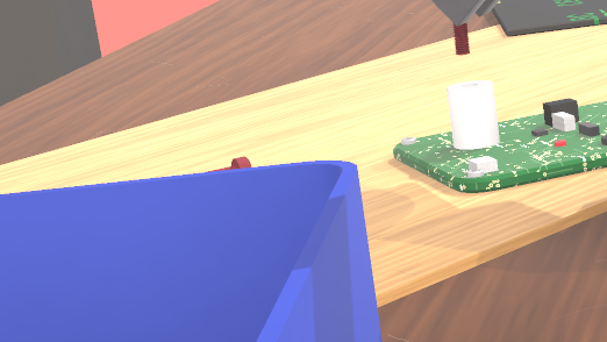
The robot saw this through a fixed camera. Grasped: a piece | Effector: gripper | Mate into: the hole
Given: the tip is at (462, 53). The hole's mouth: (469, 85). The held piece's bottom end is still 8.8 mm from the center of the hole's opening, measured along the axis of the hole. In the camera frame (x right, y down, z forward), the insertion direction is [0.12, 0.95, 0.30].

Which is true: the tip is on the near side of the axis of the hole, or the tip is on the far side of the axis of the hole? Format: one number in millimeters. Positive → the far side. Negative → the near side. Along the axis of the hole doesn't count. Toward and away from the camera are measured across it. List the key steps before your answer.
Tip at (462, 53), hole at (469, 85)
Gap along the axis ≈ 8.8 mm
Pushed straight in, it lands at (466, 86)
Its miss has a component of 0.8 px to the near side
Scale that way ≈ 0.67 px/mm
Offset = 0.8 / 0.67 = 1.2 mm
Answer: -1.2
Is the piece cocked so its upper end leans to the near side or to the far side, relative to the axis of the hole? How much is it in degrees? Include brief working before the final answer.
If it were straight, the piece would be seen about 81° from end-on
It's seen about 79° from end-on
Its upper end leans 81 - 79 = 2° to the near side, so its tip points to the far side
Answer: 2° to the near side
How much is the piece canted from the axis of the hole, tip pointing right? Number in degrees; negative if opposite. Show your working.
Tip at (462, 53)
10 mm back along its center line: (459, 15)
If it were straight, that would be at (458, 15)
The difference has a component of 1.2 px right
At about 3.81 px/mm, that's 1.2 / 3.81 = 0.3 mm
Its upper end leans asin(0.3 / 10) = 2° that way, so its tip points left
Answer: -2
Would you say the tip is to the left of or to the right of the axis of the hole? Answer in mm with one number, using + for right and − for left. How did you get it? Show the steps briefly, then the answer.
Tip at (462, 53), hole at (469, 85)
Gap along the axis ≈ 8.8 mm
Pushed straight in, it lands at (466, 86)
Its miss has a component of 3.1 px left
Scale that way ≈ 3.76 px/mm
Offset = 3.1 / 3.76 = 0.8 mm
Answer: -0.8
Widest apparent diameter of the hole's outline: 16 px
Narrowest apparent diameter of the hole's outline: 3 px
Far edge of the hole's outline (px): (469, 83)
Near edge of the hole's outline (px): (469, 86)
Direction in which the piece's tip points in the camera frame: [0.09, 0.94, 0.33]
